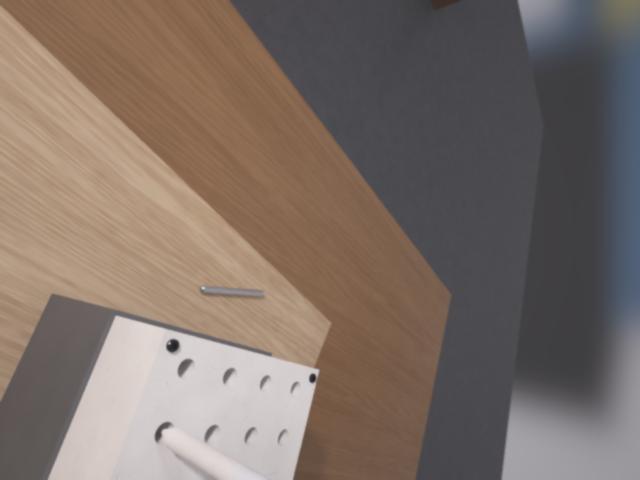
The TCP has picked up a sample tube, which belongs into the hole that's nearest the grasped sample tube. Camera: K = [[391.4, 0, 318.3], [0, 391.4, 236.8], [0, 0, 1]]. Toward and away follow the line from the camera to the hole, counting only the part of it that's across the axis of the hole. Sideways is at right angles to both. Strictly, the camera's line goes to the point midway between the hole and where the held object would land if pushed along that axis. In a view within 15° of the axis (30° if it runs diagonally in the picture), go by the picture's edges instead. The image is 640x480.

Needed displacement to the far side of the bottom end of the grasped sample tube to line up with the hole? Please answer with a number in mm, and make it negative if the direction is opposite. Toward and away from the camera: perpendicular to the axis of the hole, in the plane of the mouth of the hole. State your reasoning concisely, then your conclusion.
Tip at (163, 431), hole at (164, 432)
Gap along the axis ≈ 0.2 mm
Pushed straight in, it lands at (163, 431)
Its miss has a component of 1.3 px to the near side
Scale that way ≈ 1.9 px/mm
Offset = 1.3 / 1.9 = 0.7 mm
Final answer: +0.7

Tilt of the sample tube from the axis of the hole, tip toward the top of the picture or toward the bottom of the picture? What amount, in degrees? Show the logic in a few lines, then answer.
Tip at (163, 431)
30 mm back along its center line: (209, 459)
If it were straight, that would be at (208, 457)
The difference has a component of 1.1 px toward the bottom of the picture
At about 3.23 px/mm, that's 1.1 / 3.23 = 0.3 mm
Its rear end leans asin(0.3 / 30) = 1° that way, so its tip points toward the top of the picture
Final answer: up, 1 deg

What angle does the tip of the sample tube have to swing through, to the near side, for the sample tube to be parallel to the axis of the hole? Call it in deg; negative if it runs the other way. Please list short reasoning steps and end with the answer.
Tip at (163, 431)
30 mm back along its center line: (209, 459)
If it were straight, that would be at (208, 457)
The difference has a component of 2.2 px to the far side
At about 1.93 px/mm, that's 2.2 / 1.93 = 1.1 mm
Its rear end leans asin(1.1 / 30) = 2° that way, so its tip points to the near side
Final answer: -2

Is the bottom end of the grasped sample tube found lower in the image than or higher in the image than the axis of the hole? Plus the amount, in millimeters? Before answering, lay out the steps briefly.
Tip at (163, 431), hole at (164, 432)
Gap along the axis ≈ 0.2 mm
Pushed straight in, it lands at (163, 431)
Its miss has a component of 0.6 px toward the top of the picture
Scale that way ≈ 2.86 px/mm
Offset = 0.6 / 2.86 = 0.2 mm
Final answer: higher, 0.2 mm

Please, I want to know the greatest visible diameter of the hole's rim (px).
25 px

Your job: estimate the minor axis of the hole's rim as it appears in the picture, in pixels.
16 px

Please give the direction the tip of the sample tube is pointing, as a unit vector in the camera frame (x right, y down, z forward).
[-0.80, -0.04, 0.60]

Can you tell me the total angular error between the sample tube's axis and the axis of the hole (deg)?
2 deg
